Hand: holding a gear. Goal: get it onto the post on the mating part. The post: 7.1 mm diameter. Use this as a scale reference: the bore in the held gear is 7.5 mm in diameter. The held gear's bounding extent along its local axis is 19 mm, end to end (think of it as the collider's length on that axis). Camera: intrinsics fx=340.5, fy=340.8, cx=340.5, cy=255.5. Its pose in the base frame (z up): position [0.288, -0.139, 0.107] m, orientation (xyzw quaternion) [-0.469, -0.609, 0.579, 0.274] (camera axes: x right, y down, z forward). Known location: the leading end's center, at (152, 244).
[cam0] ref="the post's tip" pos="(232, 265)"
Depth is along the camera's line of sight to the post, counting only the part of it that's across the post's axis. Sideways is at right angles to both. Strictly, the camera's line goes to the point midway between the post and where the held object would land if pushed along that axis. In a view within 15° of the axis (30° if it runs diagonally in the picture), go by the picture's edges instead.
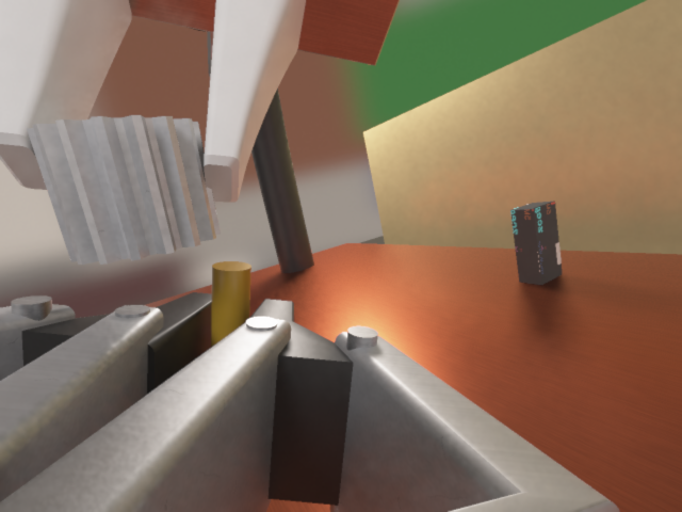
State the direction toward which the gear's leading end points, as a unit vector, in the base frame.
[-0.04, -0.14, -0.99]
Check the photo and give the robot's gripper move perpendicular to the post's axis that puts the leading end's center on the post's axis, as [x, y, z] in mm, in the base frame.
[-9.6, 8.3, -3.4]
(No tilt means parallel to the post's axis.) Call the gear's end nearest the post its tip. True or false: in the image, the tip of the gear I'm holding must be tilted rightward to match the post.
False
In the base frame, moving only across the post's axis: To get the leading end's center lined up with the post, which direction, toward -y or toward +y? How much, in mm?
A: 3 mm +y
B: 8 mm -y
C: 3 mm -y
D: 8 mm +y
D
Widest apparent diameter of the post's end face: 39 px
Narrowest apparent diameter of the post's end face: 10 px
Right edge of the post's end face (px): (251, 265)
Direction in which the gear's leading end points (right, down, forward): [0.10, 0.96, 0.28]
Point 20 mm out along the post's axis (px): (234, 156)
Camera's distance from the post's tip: 6.8 cm
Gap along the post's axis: 4 mm
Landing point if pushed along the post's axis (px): (152, 267)
